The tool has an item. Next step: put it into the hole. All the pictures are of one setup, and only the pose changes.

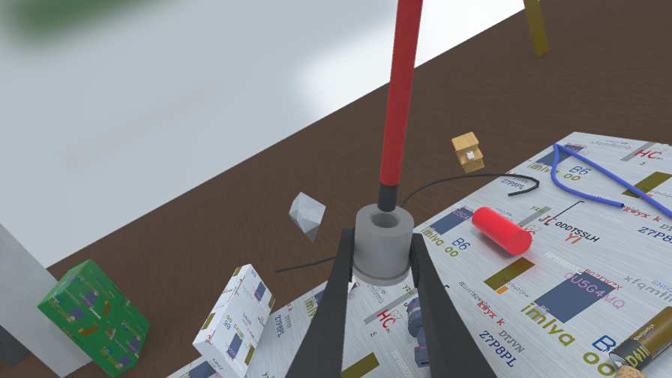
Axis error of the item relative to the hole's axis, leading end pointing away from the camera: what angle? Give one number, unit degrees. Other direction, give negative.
0

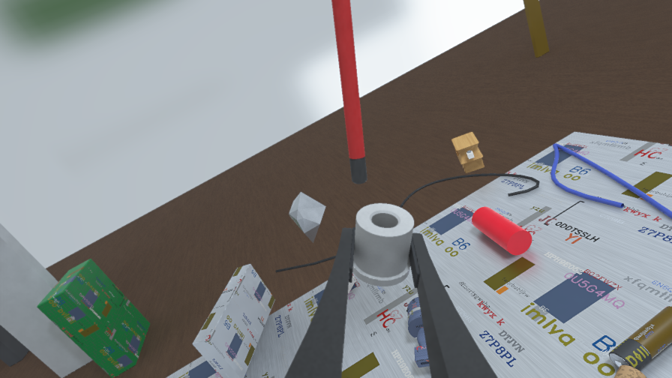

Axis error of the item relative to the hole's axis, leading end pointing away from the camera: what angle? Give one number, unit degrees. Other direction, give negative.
-8

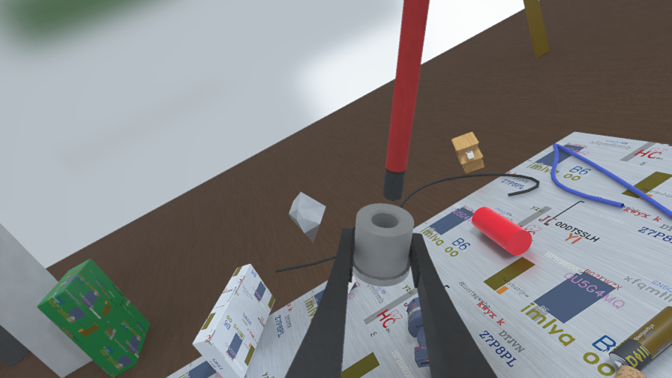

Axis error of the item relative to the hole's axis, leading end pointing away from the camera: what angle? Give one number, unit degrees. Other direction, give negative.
0

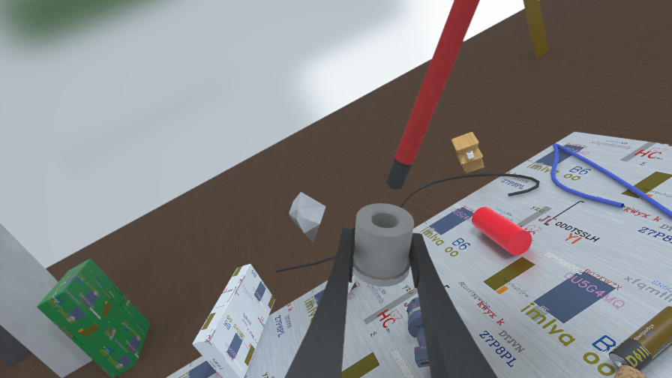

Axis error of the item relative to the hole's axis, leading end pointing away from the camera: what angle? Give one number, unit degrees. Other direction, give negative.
2

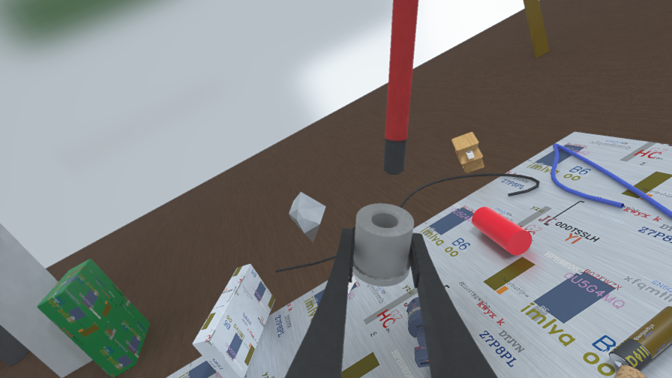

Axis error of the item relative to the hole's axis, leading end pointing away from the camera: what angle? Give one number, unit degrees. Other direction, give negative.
-5

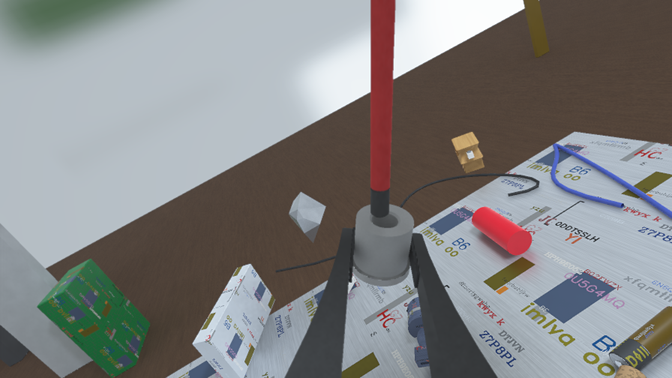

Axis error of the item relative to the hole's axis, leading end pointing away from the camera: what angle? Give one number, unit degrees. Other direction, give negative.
0
